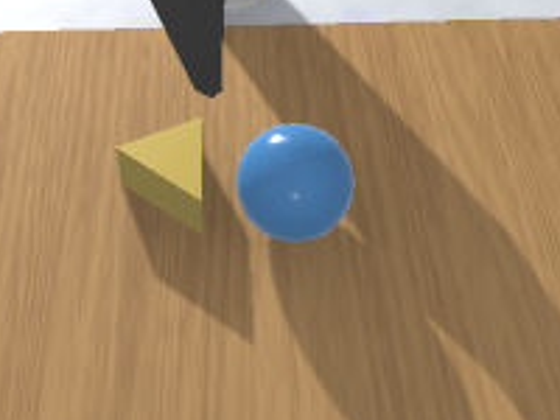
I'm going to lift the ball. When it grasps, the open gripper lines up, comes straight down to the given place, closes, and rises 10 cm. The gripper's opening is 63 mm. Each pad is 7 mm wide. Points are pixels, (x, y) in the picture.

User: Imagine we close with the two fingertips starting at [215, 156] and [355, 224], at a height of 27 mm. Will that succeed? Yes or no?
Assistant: Yes
